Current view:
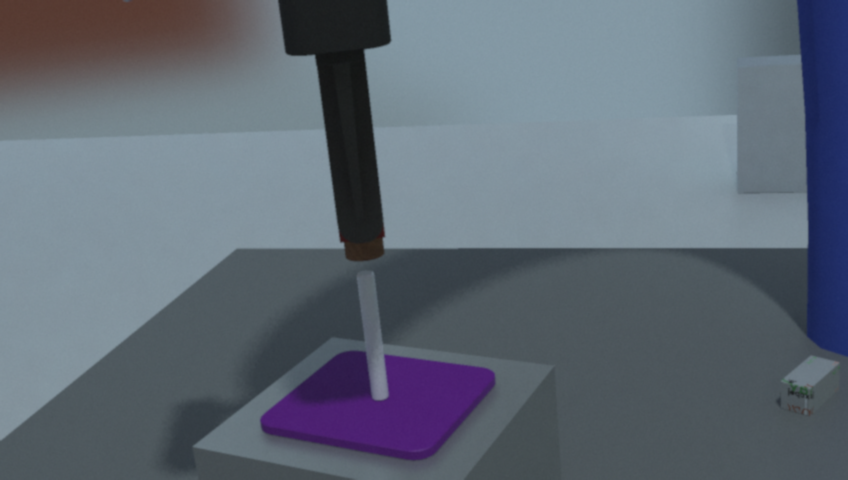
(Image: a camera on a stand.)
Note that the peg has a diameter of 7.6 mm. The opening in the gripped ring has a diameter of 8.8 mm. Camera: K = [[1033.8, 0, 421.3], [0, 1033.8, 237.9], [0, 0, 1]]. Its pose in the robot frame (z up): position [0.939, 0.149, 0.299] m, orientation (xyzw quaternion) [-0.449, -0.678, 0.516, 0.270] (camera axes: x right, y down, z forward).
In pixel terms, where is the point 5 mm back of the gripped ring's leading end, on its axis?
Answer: (363, 244)
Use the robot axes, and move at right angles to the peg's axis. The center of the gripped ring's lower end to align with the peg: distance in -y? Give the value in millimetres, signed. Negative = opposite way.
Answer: -1
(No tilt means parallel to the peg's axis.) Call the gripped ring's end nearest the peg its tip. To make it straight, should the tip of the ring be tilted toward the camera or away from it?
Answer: The tip should be tilted 3° away from the camera.
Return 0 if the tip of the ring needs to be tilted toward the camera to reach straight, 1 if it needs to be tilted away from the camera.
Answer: 1
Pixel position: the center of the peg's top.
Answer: (365, 272)
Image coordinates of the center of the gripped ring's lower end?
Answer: (365, 255)
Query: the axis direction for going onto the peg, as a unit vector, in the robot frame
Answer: [0.00, 0.00, -1.00]
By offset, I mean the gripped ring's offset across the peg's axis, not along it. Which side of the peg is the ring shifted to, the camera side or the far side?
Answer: The far side, 2 mm.
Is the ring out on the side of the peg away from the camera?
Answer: Yes
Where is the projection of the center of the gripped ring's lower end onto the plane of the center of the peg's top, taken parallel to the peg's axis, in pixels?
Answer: (367, 270)
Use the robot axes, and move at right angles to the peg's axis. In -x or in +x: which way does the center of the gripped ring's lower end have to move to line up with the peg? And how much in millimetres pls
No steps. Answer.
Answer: 3 mm +x
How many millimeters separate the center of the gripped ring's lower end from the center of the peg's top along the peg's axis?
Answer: 7 mm
